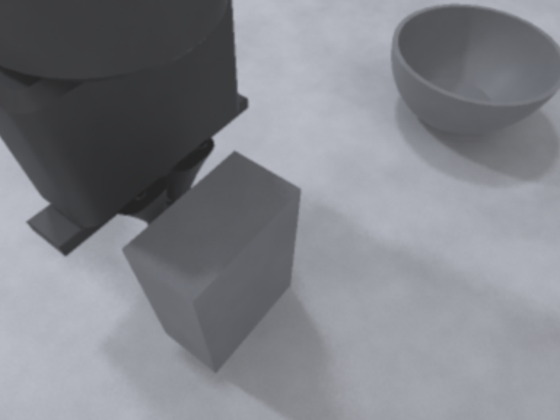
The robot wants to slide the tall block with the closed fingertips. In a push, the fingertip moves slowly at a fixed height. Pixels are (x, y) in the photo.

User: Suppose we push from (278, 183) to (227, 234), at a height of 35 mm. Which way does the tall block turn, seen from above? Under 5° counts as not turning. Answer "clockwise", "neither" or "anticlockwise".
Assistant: anticlockwise
